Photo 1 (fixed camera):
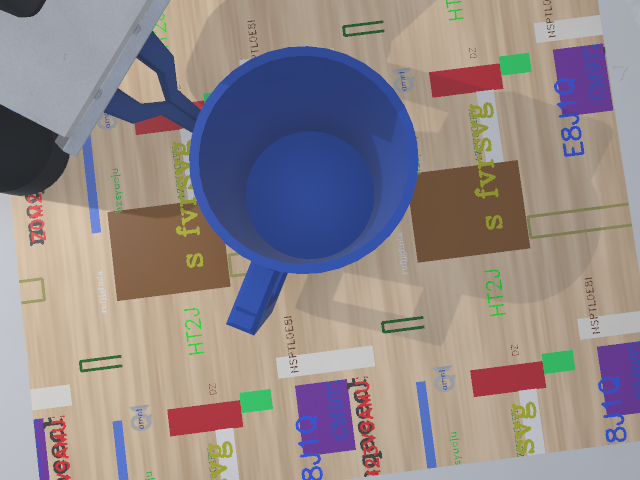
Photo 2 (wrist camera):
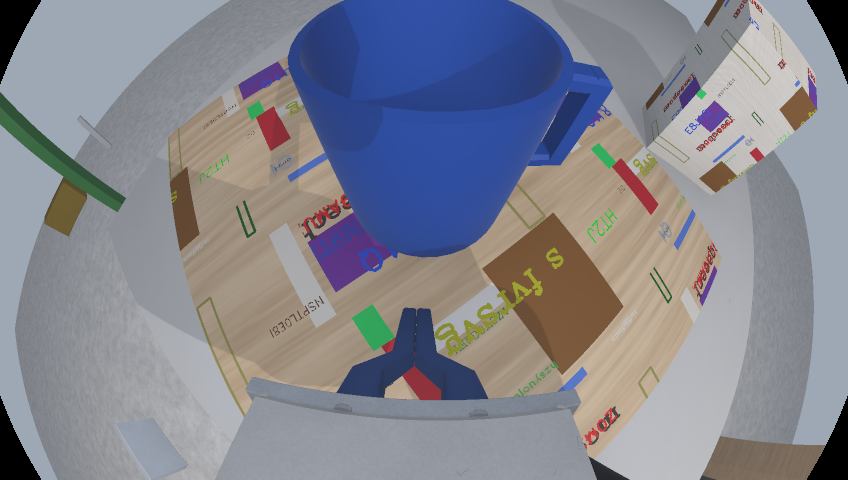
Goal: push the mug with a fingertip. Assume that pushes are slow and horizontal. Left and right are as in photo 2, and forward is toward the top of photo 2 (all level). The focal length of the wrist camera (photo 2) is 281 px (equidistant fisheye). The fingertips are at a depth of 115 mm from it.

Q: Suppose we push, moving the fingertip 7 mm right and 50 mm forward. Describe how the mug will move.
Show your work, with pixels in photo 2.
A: The push goes from (416, 317) to (433, 208).
In photo 2, it goes mostly up.
The center of mass is at (442, 135). Projected to the push's height, it's at (438, 171).
The push's line passes through the center of mass.
Pushing up, through the center of mass, slides it with almost no turn.
Answer: It slides along with almost no turn.
